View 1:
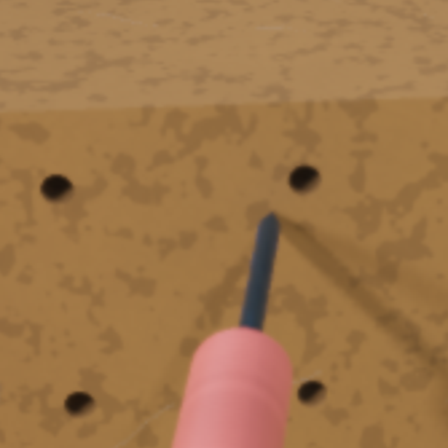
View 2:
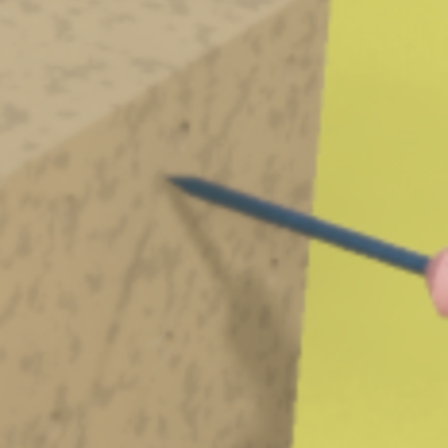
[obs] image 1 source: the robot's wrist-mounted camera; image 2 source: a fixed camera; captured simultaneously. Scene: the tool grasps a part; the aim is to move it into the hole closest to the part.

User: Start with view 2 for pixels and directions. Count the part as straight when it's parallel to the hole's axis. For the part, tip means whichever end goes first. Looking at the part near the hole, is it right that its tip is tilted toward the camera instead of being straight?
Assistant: No
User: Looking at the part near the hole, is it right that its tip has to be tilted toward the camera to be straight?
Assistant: Yes
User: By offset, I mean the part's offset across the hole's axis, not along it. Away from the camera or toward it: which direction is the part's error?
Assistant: Toward the camera.
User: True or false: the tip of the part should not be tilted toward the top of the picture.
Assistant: True
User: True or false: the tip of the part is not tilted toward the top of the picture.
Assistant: False
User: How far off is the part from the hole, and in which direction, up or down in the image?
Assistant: 4.2 mm down
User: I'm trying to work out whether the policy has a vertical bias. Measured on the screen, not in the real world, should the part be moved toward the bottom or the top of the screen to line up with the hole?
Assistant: Top
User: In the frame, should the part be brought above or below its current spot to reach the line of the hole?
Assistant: Above
